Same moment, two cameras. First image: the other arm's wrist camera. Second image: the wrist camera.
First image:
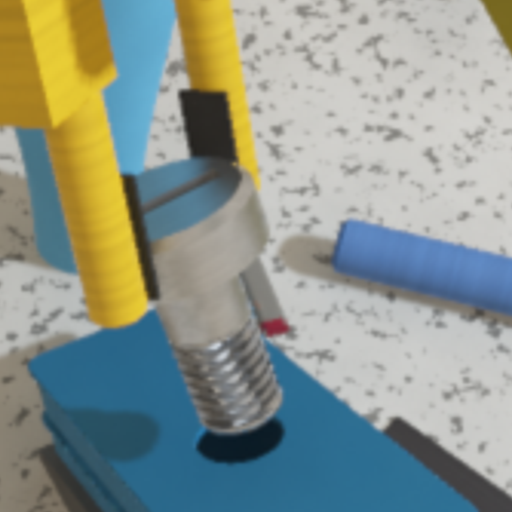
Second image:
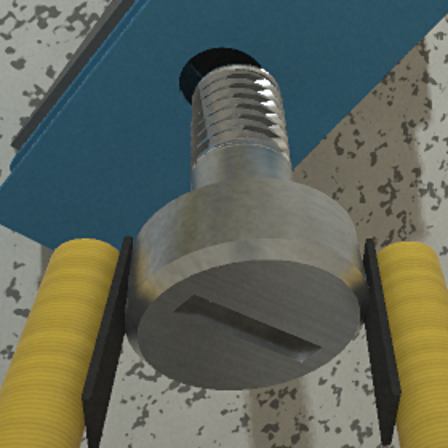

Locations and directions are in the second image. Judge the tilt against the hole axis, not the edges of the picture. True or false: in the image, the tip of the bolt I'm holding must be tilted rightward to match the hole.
True
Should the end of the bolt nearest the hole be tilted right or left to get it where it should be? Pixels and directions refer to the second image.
right
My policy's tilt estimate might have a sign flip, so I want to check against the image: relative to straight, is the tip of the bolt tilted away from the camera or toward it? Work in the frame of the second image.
The tip is tilted toward the camera.
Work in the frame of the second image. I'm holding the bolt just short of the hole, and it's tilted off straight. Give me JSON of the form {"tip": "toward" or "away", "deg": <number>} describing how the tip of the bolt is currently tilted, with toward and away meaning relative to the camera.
{"tip": "toward", "deg": 6}
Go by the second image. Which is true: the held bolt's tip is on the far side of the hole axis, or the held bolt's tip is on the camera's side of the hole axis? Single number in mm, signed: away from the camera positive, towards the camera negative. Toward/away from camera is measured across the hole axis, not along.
-4.6
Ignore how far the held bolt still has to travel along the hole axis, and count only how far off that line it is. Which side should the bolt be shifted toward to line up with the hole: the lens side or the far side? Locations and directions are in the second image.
the far side
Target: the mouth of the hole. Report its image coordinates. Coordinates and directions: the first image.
[239, 436]
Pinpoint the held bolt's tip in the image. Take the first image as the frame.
[241, 408]
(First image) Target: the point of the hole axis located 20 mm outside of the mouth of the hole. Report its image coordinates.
[225, 364]
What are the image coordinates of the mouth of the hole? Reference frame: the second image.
[223, 86]
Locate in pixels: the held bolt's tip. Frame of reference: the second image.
[237, 96]
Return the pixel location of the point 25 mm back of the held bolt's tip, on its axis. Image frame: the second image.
[242, 181]
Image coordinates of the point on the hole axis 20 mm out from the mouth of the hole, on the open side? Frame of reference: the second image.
[217, 136]
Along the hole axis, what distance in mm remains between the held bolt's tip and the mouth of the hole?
11.1 mm
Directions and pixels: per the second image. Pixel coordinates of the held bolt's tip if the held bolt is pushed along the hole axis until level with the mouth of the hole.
[239, 70]
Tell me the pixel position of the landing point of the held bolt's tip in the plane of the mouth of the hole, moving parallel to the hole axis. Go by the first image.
[249, 448]
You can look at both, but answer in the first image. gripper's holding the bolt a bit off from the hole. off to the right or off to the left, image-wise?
to the right
